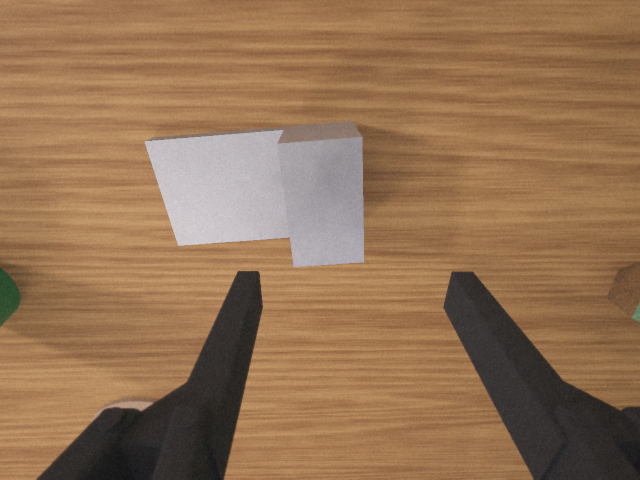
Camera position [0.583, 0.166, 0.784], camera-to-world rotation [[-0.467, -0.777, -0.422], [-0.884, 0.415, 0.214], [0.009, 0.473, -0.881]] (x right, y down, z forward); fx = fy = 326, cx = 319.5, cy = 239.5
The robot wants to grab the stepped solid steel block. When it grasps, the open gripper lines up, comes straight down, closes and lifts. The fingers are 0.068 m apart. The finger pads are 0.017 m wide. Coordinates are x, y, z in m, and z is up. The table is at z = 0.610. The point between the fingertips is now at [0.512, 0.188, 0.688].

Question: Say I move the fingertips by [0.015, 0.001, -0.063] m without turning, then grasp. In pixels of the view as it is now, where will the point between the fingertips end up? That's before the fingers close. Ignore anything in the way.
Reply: [328, 195]

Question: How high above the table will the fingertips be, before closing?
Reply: 0.015 m

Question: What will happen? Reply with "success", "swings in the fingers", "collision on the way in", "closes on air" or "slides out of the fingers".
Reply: success
